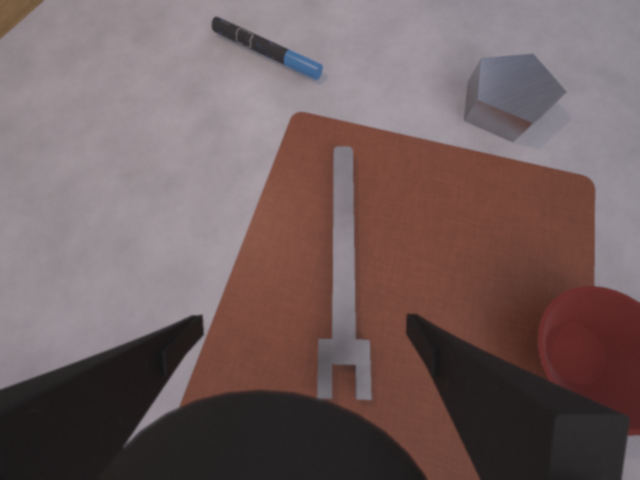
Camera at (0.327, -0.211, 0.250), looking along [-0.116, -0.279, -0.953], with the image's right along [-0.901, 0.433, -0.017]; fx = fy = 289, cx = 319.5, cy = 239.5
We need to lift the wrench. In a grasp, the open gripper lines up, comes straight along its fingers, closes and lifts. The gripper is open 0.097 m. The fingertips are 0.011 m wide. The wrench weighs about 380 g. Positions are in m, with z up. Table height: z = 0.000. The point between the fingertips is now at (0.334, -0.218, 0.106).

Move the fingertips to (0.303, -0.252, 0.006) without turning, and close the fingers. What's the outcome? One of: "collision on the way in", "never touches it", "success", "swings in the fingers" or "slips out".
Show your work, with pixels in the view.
Open fingertips: (273, 273) and (386, 272)
Their height above the table: 0.006 m
Way in: clear.
The fingers overlap it by 0.008 m from their tips.
Width at the pads: 0.017 m
Once gripped, the pads press on it head-on.
Weight: about 380 g
Center of mass: (343, 268)
The pads can hold that.
Answer: success

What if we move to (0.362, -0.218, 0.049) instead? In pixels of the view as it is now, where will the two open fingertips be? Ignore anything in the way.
(199, 345) and (346, 344)

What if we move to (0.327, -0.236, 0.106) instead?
(206, 285) and (400, 284)

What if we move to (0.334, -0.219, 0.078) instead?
(222, 323) and (391, 323)

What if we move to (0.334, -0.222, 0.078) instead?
(221, 319) and (389, 318)

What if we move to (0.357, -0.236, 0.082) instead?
(173, 312) and (344, 312)

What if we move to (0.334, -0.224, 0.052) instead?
(233, 317) and (379, 317)

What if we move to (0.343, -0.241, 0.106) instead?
(172, 289) and (367, 288)

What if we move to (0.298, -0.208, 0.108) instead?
(280, 310) and (484, 309)
